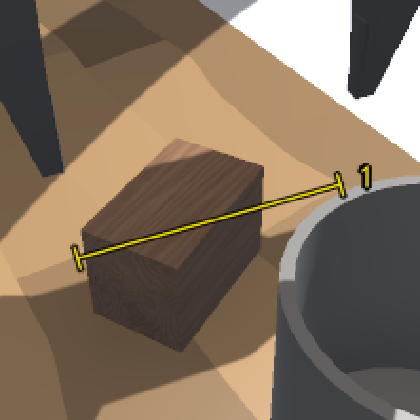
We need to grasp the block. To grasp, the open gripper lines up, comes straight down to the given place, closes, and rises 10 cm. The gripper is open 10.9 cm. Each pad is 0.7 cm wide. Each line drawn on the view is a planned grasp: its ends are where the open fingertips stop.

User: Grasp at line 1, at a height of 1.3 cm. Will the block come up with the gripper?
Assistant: No
